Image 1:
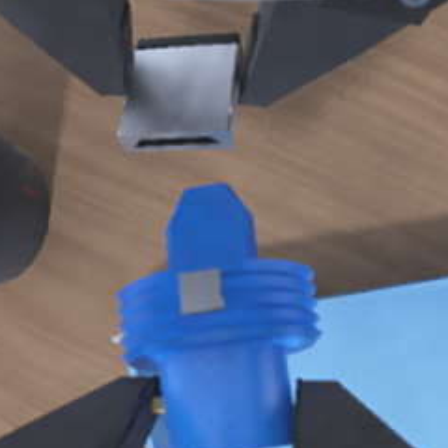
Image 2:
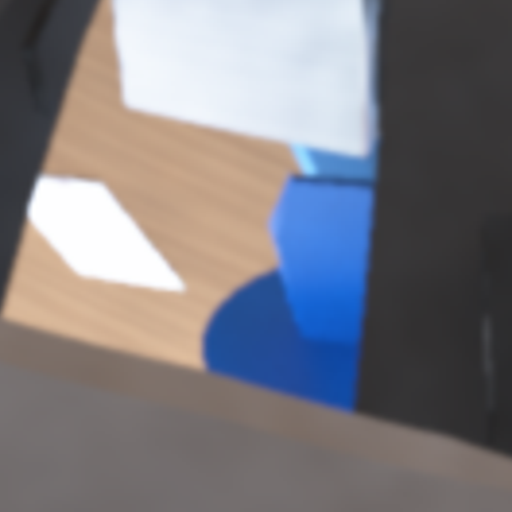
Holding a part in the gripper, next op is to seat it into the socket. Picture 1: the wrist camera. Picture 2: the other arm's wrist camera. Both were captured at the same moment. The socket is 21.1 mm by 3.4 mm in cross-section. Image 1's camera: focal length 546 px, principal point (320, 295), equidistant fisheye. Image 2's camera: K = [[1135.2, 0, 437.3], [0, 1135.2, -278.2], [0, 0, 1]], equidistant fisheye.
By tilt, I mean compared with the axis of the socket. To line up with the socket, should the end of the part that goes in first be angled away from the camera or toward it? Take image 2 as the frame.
toward

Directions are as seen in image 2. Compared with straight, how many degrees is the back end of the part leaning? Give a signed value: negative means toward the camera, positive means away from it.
-3.6°

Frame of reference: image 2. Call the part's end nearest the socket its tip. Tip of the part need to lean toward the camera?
Yes

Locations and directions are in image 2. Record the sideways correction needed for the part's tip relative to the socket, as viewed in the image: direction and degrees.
Right, 8.1°

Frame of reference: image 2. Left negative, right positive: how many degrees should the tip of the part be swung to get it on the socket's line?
8.1°

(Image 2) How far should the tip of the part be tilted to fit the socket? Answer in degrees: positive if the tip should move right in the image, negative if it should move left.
+8.1°

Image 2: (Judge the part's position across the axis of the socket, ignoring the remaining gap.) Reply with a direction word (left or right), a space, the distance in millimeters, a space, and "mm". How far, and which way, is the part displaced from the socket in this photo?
right 7.7 mm
